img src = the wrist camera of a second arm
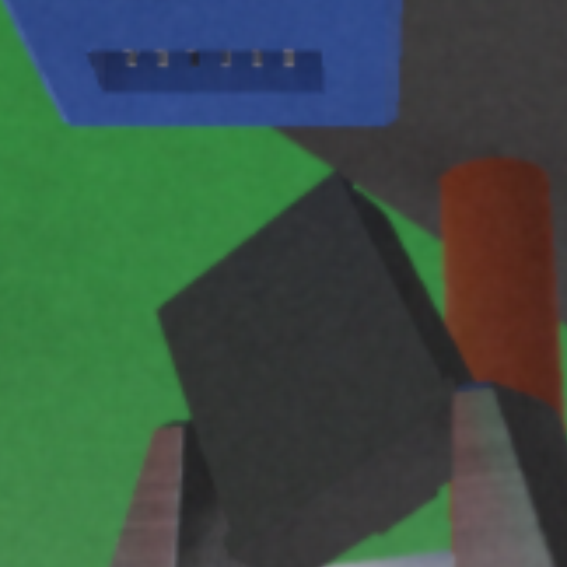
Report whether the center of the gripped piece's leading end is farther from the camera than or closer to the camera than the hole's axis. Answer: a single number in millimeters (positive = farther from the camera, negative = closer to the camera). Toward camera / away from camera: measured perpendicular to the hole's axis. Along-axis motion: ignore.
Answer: 2.1
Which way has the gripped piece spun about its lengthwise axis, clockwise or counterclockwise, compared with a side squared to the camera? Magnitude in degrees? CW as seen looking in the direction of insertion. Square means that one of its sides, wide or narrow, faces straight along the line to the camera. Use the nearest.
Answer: counterclockwise, 21.4°
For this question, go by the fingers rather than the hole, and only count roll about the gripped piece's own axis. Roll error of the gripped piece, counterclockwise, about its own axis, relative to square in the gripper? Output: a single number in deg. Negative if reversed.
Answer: 0.0
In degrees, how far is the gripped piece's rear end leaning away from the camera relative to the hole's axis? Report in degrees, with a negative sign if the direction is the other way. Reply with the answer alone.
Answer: -27.9
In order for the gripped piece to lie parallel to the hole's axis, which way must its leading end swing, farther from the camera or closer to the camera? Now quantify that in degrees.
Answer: closer, 27.9°
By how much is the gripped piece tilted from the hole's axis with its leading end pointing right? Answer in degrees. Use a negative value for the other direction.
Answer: -17.2
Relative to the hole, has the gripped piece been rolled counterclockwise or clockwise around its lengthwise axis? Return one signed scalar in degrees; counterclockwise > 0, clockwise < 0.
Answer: 29.7
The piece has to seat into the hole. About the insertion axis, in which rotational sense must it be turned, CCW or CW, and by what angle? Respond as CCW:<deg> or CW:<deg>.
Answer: CW:29.7
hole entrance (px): [207, 72]
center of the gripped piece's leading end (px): [270, 259]
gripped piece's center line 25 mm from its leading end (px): [363, 475]
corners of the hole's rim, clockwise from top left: [85, 51], [321, 50], [324, 92], [102, 92]
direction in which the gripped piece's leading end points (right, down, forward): [-0.34, -0.59, 0.73]
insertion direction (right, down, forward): [0.00, -0.91, 0.42]
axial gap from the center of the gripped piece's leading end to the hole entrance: 17.3 mm
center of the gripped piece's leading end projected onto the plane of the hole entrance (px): [275, 84]
